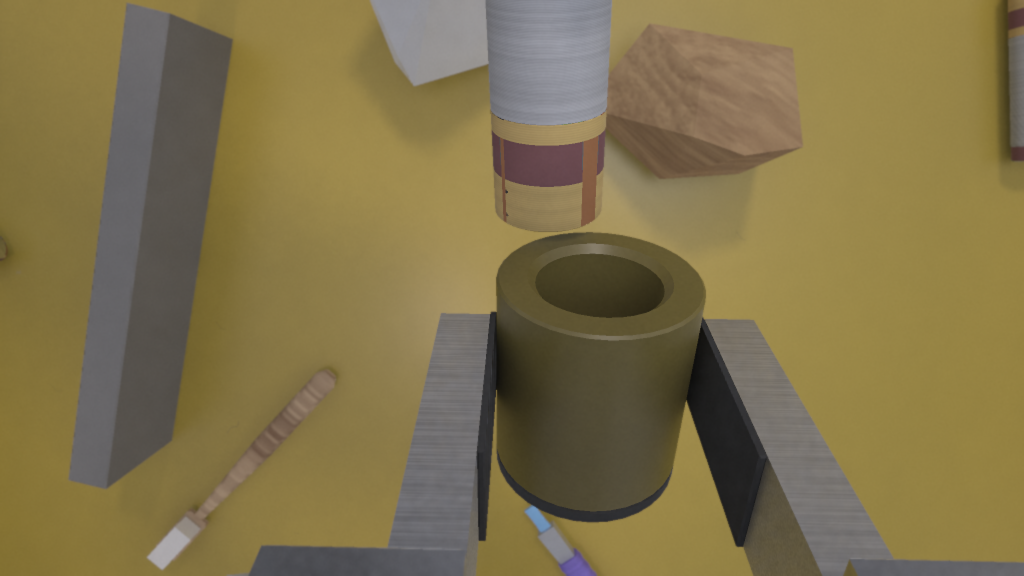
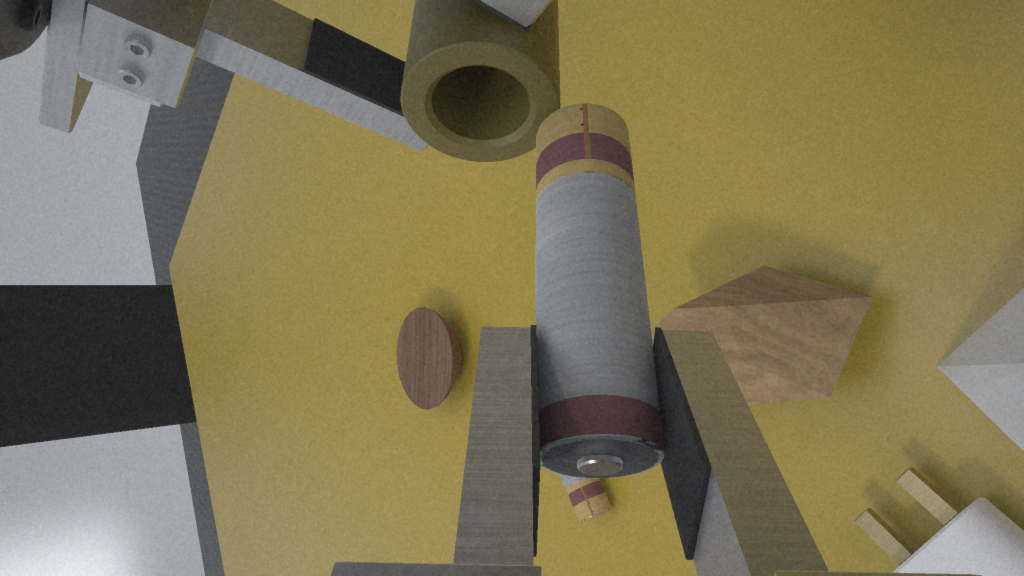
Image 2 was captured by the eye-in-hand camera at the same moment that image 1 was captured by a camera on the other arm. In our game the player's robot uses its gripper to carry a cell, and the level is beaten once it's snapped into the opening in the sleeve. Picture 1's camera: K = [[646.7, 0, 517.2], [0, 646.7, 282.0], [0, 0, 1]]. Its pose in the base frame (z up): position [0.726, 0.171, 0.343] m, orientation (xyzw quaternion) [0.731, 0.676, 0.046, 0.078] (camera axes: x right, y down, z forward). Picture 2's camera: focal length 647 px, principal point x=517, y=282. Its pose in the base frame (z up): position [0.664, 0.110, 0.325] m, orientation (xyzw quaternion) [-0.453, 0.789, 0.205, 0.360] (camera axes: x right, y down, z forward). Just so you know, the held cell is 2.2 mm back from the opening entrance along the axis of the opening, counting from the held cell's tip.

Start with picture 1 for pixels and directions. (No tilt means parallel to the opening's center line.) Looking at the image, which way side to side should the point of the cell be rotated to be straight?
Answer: Left

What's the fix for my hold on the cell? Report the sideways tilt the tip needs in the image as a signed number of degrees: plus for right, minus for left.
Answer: -2.1°

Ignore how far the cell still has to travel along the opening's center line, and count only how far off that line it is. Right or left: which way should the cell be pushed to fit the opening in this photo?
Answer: It should be pushed to the right.

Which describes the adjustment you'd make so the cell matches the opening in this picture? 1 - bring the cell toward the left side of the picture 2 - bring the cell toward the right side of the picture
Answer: 2

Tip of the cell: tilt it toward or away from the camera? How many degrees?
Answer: Toward, 1.8°

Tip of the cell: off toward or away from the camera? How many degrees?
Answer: Away, 1.8°

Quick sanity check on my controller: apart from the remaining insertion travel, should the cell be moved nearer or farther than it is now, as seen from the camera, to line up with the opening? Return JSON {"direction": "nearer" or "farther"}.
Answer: {"direction": "nearer"}

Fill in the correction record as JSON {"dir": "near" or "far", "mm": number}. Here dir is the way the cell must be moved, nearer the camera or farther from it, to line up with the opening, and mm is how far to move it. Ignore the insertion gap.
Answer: {"dir": "near", "mm": 18.6}
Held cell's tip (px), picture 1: x=548, y=208
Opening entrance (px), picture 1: x=600, y=277
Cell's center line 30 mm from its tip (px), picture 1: x=548, y=24
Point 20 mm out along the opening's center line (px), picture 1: x=612, y=147
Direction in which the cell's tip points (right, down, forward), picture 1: [0.02, 0.84, 0.54]
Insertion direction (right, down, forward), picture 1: [-0.02, 0.86, 0.51]
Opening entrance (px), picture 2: x=480, y=109
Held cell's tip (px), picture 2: x=582, y=138
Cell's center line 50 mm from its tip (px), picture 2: x=594, y=365
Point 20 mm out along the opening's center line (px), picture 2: x=475, y=190
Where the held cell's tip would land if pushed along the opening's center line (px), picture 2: x=581, y=130
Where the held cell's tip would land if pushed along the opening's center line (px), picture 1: x=547, y=220

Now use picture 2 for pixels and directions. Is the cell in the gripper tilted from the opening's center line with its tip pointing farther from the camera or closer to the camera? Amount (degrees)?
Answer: Farther, 2.8°

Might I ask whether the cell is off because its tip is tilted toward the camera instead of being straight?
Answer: No
